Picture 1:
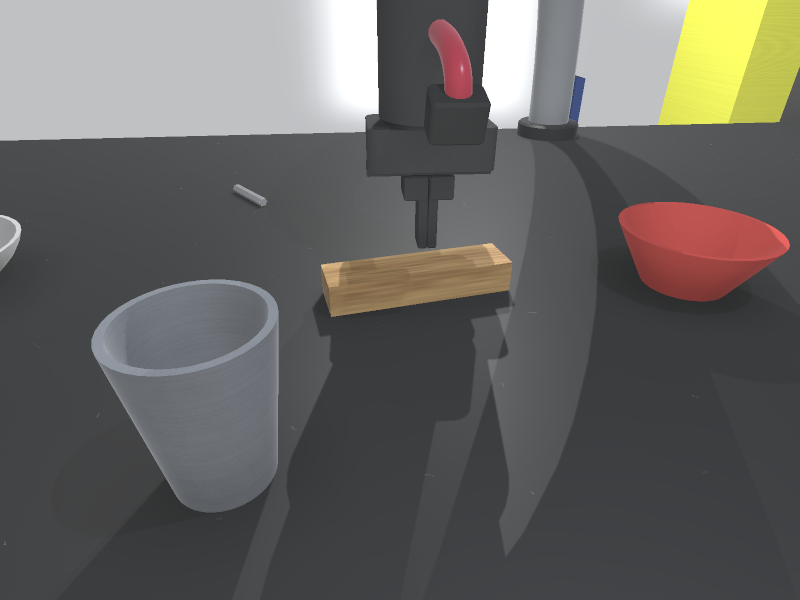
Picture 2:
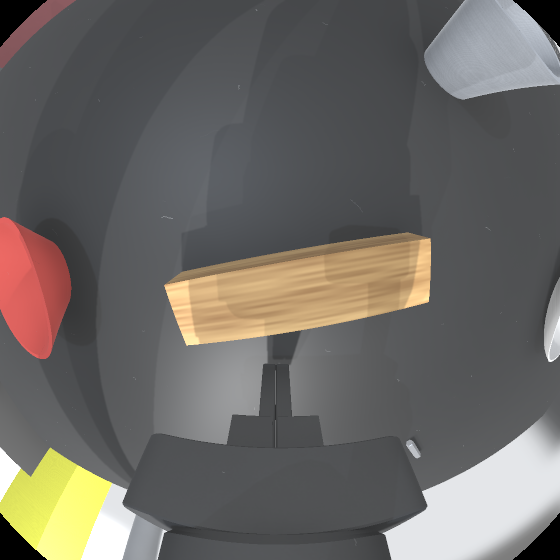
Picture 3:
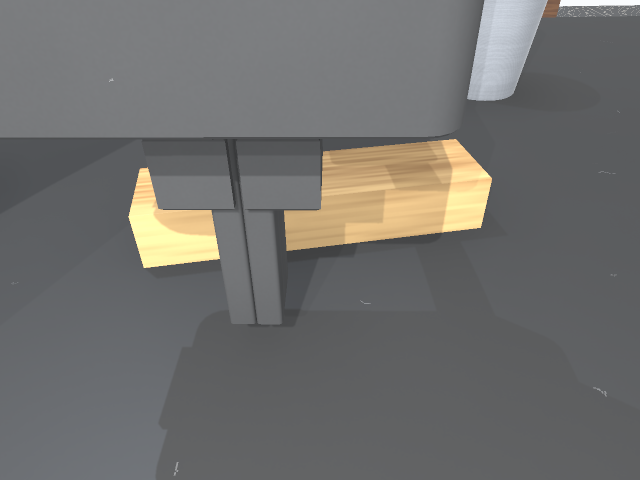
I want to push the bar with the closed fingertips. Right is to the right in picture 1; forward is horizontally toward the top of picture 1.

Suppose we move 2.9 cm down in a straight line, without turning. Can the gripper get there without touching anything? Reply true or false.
false
